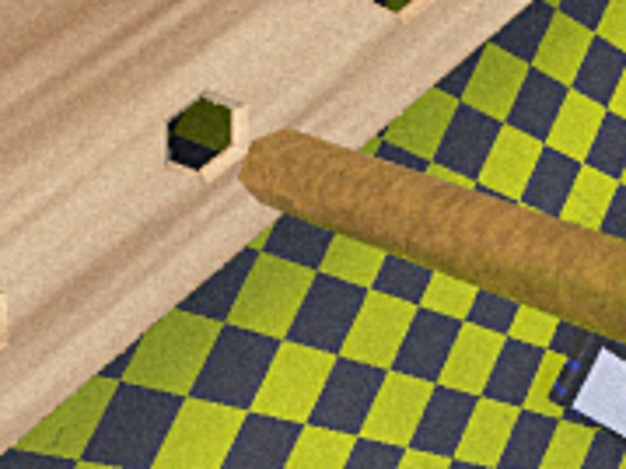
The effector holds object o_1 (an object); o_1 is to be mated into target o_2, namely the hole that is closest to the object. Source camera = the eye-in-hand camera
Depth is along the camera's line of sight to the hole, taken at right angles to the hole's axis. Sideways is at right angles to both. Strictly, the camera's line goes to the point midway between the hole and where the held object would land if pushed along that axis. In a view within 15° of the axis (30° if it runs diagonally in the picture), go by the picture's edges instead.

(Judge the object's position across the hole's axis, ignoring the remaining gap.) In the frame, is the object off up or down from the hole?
down

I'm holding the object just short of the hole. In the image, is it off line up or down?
down

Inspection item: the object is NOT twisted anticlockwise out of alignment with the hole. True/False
True

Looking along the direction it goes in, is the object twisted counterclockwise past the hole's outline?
No.

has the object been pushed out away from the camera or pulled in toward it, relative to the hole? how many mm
pushed out away from the camera, 0.9 mm

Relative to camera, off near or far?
Far
